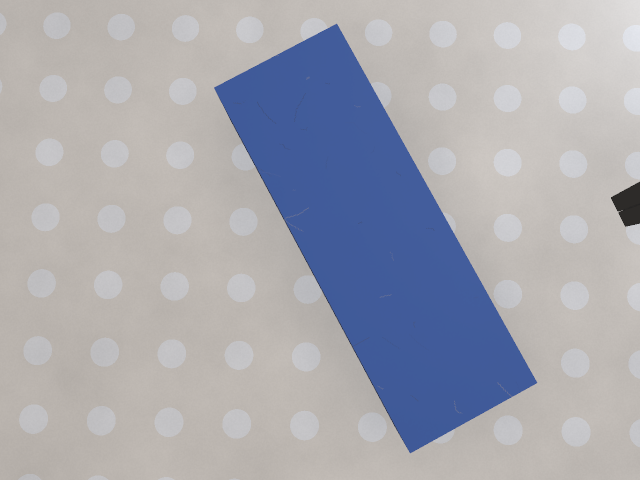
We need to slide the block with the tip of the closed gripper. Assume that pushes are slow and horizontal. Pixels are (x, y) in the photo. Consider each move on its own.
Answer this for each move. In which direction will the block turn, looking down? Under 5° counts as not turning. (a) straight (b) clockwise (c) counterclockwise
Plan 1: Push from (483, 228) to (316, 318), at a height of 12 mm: b
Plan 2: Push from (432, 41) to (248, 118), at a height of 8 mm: c
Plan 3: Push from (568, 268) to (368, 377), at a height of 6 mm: b
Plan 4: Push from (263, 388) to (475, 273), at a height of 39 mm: c
